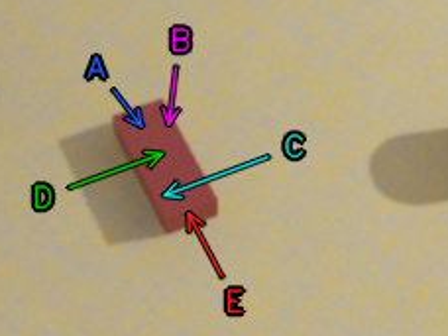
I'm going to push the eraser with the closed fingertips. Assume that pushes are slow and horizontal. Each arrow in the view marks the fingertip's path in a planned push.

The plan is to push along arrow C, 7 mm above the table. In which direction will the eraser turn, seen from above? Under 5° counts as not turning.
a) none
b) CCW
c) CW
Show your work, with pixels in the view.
The push goes from (268, 156) to (164, 195).
In the view, it goes mostly left.
The center of mass is at (164, 165).
The push's line passes below the center of mass.
Pushing left, below the center of mass, turns it clockwise.
Answer: c
